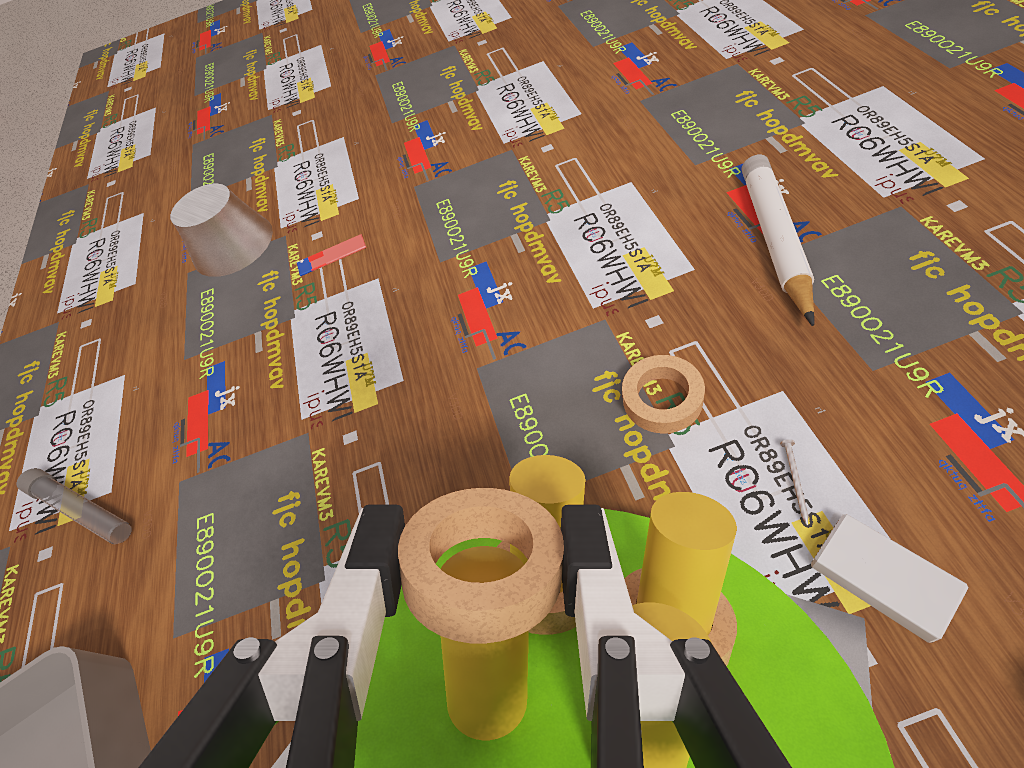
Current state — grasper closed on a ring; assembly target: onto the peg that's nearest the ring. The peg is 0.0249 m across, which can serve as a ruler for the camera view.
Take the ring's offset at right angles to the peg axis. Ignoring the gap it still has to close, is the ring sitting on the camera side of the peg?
Yes
